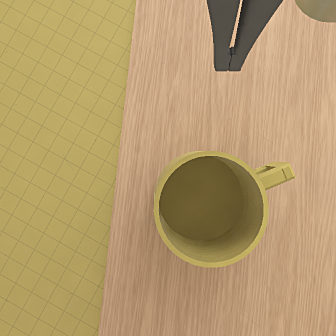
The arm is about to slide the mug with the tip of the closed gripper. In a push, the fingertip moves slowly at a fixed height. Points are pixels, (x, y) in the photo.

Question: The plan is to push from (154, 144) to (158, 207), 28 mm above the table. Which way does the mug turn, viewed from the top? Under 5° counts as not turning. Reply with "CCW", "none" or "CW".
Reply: CCW
